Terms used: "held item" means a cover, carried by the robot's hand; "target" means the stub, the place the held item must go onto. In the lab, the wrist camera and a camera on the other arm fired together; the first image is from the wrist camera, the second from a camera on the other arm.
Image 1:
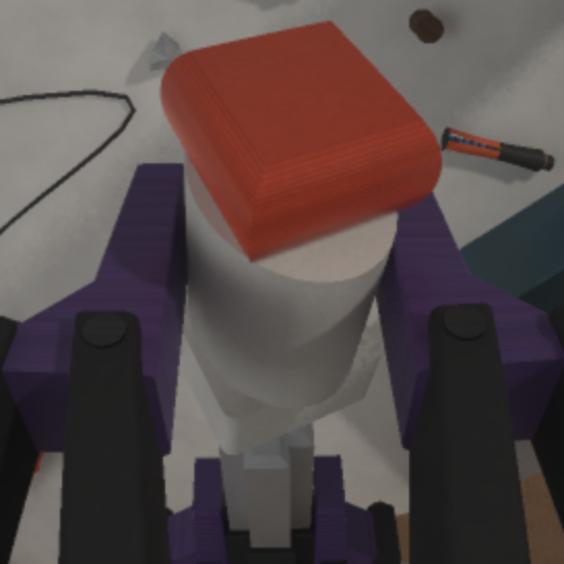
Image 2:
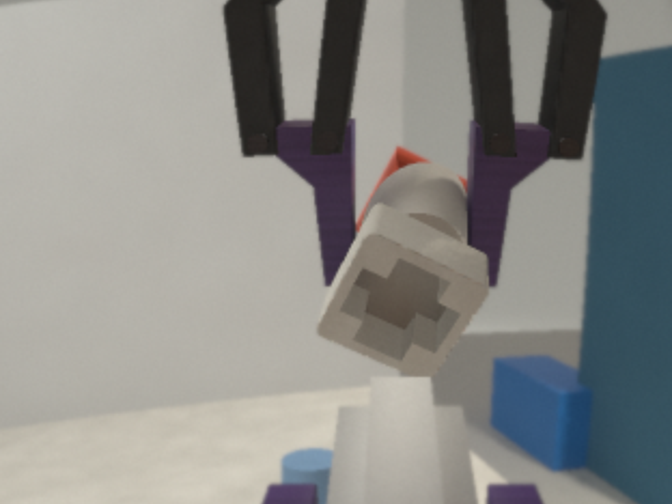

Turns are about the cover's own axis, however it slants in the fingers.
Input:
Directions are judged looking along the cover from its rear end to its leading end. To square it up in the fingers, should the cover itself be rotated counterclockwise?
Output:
no
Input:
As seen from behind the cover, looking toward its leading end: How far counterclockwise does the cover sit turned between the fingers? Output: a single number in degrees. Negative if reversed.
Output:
26
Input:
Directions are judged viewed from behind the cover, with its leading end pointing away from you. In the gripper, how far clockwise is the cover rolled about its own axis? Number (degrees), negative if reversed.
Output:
-26
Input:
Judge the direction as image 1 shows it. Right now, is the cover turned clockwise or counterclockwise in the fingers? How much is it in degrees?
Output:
counterclockwise, 26°
